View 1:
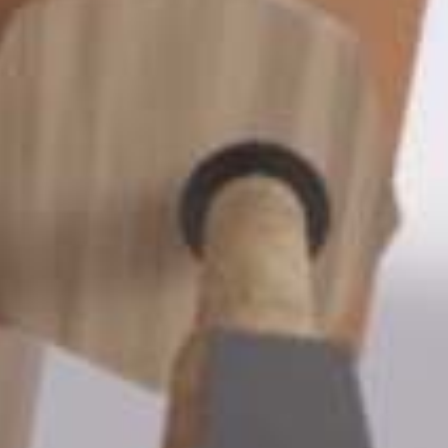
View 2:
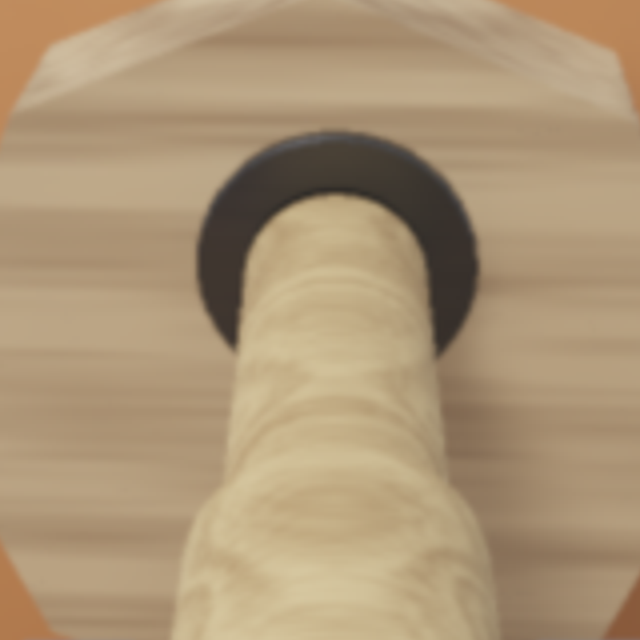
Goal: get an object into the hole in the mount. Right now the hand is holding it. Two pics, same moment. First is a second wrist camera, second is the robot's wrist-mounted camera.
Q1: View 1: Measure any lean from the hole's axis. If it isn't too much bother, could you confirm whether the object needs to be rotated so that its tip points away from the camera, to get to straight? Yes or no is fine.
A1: Yes
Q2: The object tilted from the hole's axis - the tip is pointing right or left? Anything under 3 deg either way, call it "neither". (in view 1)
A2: neither
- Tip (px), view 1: [255, 220]
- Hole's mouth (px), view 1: [255, 217]
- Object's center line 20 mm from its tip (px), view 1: [254, 259]
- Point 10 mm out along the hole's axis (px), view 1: [255, 233]
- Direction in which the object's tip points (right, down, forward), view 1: [0.00, -0.43, 0.90]
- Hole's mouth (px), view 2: [336, 271]
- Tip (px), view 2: [335, 279]
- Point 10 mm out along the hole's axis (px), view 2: [333, 305]
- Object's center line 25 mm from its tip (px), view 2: [335, 372]
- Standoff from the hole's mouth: 2.4 mm
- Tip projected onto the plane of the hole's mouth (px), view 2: [336, 271]
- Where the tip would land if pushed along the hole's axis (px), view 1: [255, 217]
